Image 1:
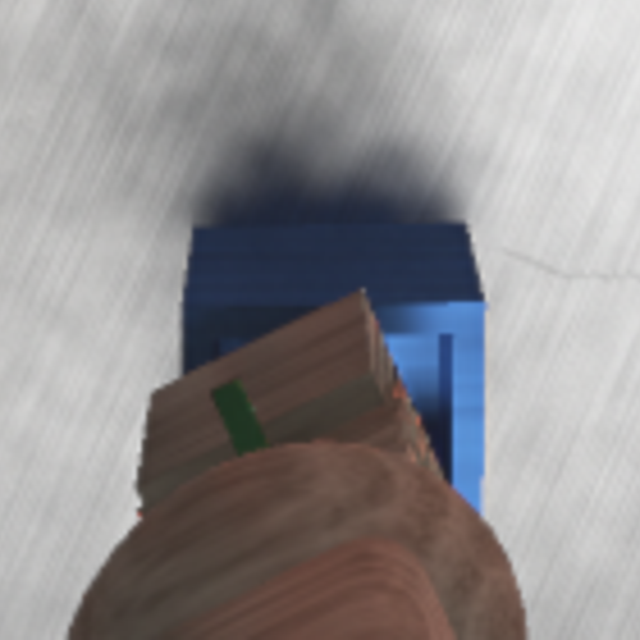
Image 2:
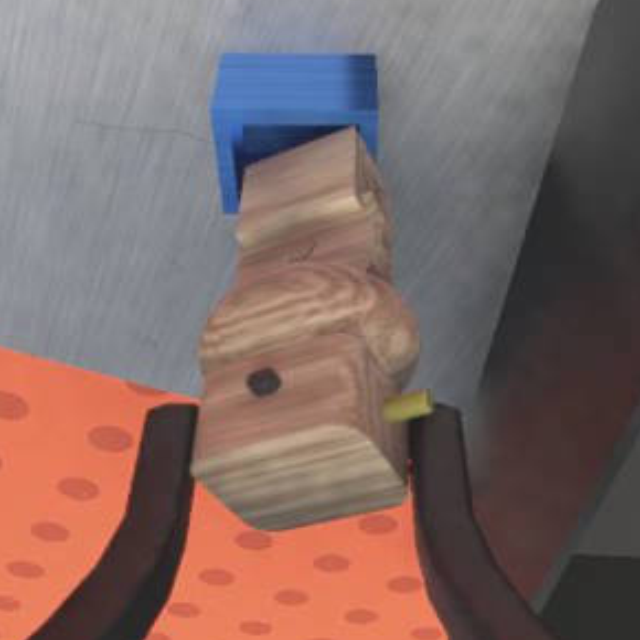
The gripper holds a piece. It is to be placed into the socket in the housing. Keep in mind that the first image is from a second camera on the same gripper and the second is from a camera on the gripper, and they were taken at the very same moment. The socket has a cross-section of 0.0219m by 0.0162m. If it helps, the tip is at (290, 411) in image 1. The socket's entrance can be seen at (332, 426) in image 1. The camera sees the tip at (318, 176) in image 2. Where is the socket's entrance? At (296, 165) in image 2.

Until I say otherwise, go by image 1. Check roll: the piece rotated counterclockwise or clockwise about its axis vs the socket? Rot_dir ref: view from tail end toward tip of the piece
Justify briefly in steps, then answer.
Across its tip, its midline runs from (190, 460) to (389, 362)
Matched to the socket, that would run from (181, 414) to (399, 408)
So it's rolled about 25° counterclockwise
Answer: counterclockwise

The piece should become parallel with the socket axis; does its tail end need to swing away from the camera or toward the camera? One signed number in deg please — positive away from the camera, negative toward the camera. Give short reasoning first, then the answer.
Tip at (290, 411)
30 mm back along its center line: (292, 598)
If it were straight, that would be at (288, 618)
The difference has a component of 19.2 px toward the camera
At about 13.58 px/mm, that's 19.2 / 13.58 = 1.4 mm
Its tail end leans asin(1.4 / 30) = 3° that way, so its tip points away from the camera
Answer: 3

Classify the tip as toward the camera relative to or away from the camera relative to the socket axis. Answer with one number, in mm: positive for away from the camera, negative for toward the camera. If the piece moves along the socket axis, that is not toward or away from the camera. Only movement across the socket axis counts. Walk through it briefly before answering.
Image 1: tip at (290, 411), socket at (332, 426)
Image 2: tip at (318, 176), socket at (296, 165)
Let g be the gap along the axis, d the offset away from image 1's camera, and s the offset to the right in image 1
s ≈ -3.8 mm
In image 1 it looks -1.4 mm out along the axis: 0.46 g + 0.89 d + 0.02 s = -1.4
In image 2 it looks 1.5 mm out along the axis: 0.58 g - 0.8 d + 0.1 s = 1.5
Solving: g = 0.7 mm, d = -1.8 mm
Answer: -1.8

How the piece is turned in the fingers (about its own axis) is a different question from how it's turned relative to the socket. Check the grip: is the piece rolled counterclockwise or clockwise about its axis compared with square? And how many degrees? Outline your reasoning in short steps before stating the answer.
Across its tip, its midline runs from (190, 460) to (389, 362)
Square in the fingers, that would run from (181, 414) to (399, 408)
So it's rolled about 25° counterclockwise
Answer: counterclockwise, 25°

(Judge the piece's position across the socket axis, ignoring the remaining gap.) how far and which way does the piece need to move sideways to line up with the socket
3.8 mm right

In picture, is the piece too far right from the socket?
No

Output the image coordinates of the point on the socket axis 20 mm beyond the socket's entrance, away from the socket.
(337, 555)

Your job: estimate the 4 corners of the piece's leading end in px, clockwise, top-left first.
(158, 388), (357, 290), (421, 433), (222, 533)

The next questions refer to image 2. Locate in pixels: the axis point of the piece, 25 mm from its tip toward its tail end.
(313, 279)

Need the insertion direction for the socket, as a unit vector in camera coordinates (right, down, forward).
[0.01, -0.73, 0.68]

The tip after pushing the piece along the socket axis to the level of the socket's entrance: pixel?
(318, 173)

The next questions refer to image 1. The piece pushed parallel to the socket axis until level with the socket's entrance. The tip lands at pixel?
(290, 407)
